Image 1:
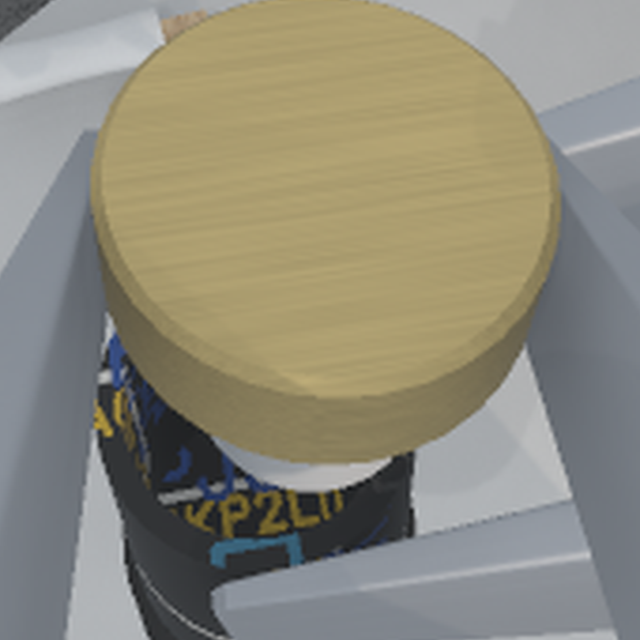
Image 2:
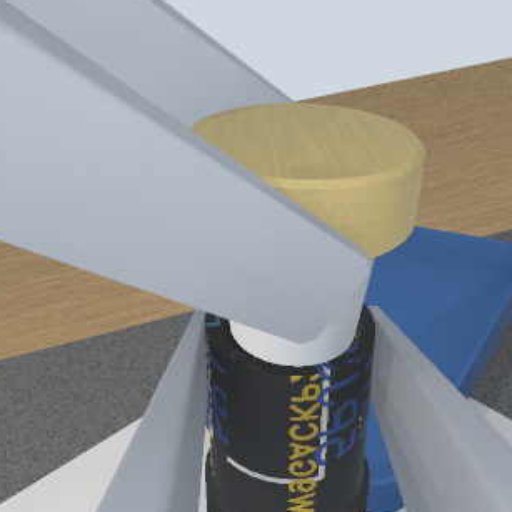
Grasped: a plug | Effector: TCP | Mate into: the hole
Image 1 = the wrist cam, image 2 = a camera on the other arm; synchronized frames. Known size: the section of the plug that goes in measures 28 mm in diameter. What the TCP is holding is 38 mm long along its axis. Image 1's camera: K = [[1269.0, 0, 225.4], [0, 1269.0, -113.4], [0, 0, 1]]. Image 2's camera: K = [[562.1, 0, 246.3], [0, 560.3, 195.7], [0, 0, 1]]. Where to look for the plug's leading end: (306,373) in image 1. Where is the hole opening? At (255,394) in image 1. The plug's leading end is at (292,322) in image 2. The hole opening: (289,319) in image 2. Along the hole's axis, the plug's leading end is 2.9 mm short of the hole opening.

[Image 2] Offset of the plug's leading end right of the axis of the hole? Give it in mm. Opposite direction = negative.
0.6
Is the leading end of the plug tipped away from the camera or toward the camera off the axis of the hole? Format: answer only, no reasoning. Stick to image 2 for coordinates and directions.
Away
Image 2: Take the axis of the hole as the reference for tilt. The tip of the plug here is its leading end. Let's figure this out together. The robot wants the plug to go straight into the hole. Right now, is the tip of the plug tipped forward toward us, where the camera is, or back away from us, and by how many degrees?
Back away from us, 3 degrees.
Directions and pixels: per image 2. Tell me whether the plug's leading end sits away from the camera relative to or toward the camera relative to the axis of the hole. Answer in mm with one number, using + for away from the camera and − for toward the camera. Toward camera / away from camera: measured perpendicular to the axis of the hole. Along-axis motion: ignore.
-5.5
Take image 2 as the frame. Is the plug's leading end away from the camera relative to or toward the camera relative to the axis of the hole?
Toward
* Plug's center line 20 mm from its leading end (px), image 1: (315,274)
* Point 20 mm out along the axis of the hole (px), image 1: (247,303)
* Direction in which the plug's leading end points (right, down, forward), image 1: [0.01, 0.73, 0.69]
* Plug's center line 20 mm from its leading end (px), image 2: (296,231)
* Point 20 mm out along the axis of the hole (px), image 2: (291,230)
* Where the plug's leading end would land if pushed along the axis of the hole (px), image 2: (291,335)
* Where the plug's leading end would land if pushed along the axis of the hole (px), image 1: (307,385)
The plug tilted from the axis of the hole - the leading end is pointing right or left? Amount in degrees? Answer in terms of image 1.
3 degrees left
